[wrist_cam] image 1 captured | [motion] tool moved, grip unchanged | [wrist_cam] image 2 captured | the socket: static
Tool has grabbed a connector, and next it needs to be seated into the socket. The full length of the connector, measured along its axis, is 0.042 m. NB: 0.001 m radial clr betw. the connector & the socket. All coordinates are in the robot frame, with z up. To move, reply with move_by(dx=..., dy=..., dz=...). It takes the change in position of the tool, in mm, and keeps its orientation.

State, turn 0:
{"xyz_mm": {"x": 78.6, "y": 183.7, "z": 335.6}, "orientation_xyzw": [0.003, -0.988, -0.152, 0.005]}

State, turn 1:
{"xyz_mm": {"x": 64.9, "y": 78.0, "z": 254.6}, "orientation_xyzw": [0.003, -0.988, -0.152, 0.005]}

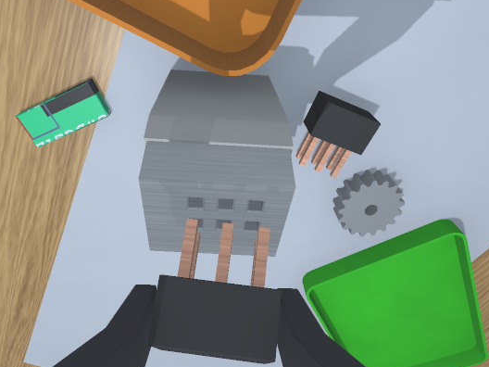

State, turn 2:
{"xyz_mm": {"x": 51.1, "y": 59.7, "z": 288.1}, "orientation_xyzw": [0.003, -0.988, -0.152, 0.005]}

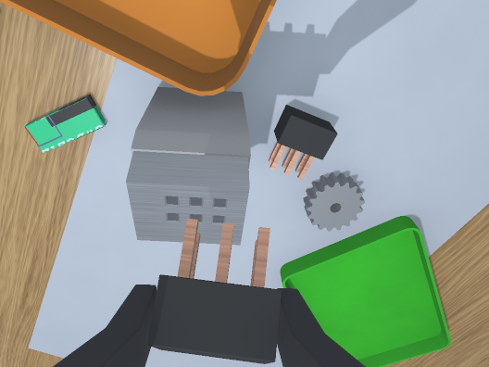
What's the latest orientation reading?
[0.003, -0.988, -0.152, 0.005]

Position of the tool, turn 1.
{"x": 64.9, "y": 78.0, "z": 254.6}

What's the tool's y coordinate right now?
59.7 mm

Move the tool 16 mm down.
move_by(dx=0.0, dy=0.0, dz=-16.0)
